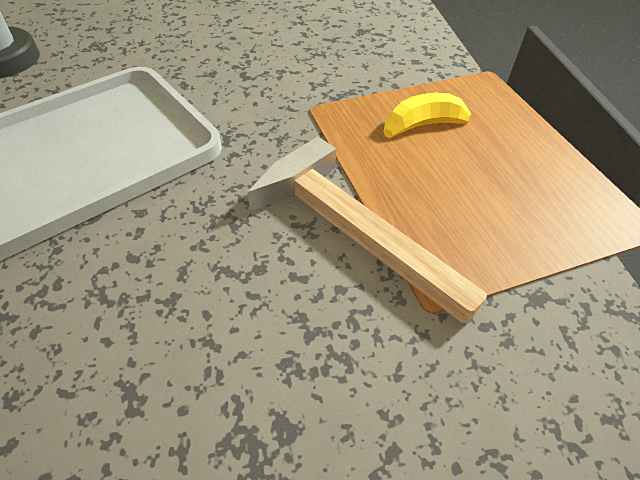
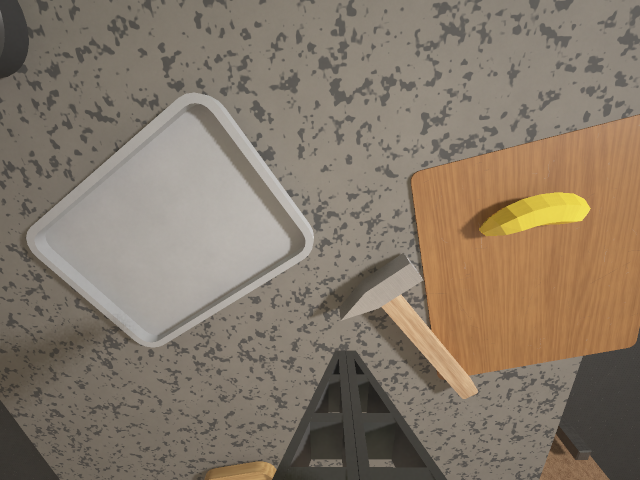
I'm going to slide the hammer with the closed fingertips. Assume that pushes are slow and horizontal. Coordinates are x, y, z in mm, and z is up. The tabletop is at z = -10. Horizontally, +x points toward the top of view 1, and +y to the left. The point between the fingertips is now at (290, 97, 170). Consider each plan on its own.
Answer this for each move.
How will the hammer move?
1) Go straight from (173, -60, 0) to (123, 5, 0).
It slides, and turns clockwise by about 35° (seen from above).
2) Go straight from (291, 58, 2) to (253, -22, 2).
It slides, and turns clockwise by about 40° (seen from above).
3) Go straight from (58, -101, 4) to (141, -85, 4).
It slides, and turns counterclockwise by about 20° (seen from above).
